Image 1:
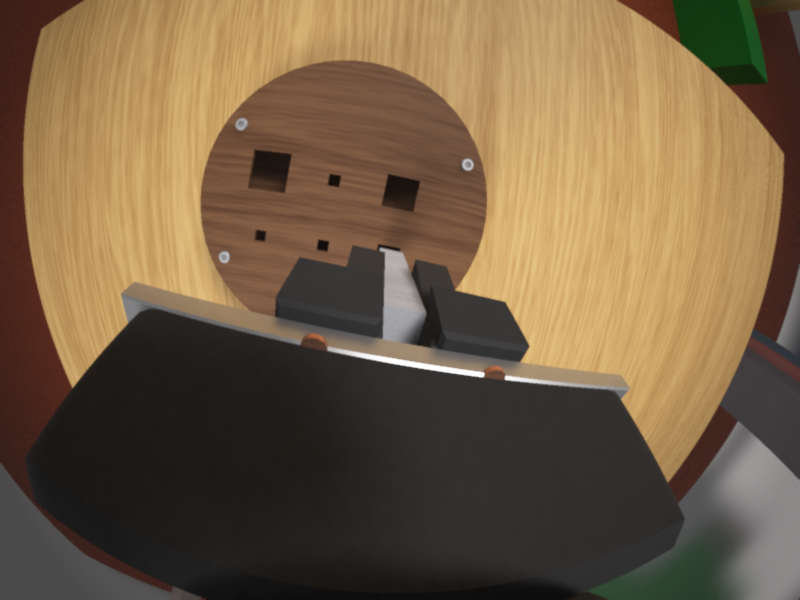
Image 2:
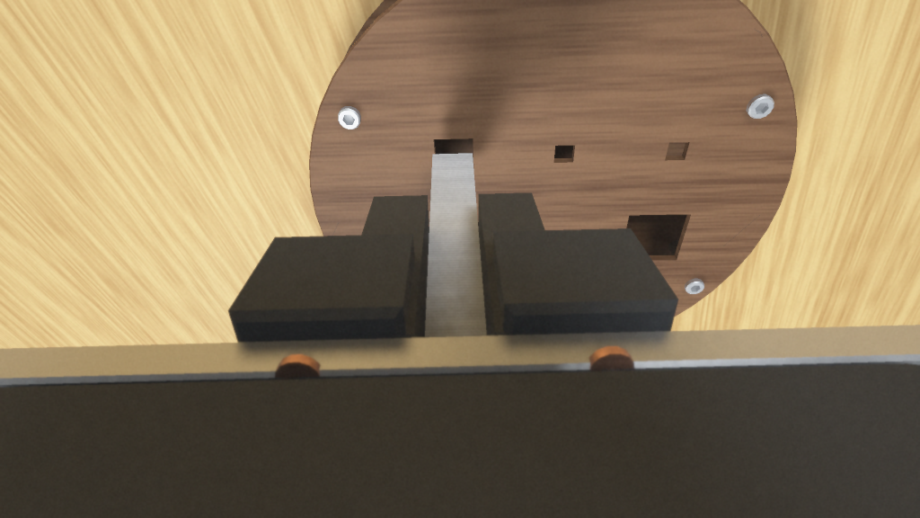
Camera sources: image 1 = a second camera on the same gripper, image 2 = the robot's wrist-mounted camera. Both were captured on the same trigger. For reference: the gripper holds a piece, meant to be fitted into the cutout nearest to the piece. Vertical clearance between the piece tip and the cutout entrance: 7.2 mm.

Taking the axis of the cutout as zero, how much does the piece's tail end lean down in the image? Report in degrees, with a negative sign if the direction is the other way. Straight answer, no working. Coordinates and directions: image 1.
-0.7
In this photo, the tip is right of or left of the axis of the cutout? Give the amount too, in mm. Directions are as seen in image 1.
0.0 mm
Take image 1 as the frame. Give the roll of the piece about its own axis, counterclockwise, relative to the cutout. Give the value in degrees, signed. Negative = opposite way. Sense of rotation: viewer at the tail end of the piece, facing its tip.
-1.6
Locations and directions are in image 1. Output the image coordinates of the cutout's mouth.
(387, 257)
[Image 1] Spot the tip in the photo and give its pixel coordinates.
(388, 261)
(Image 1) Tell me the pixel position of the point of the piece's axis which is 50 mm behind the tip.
(396, 306)
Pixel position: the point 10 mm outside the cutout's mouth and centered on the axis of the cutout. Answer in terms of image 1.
(389, 262)
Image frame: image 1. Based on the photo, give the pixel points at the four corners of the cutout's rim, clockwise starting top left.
(378, 243), (400, 248), (395, 269), (373, 265)
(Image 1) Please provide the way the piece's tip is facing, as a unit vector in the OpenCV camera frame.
[-0.06, -0.34, 0.94]
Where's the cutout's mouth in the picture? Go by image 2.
(454, 156)
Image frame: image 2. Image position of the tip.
(452, 171)
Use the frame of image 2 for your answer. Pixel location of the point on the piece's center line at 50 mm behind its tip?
(455, 321)
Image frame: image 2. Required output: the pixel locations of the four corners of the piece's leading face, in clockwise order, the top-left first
(432, 154), (472, 153), (472, 187), (434, 188)
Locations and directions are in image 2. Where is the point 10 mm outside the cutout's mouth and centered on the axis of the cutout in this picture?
(452, 177)
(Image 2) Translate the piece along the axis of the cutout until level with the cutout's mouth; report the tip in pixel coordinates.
(454, 156)
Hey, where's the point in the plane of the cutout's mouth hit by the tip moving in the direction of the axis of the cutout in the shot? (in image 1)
(387, 257)
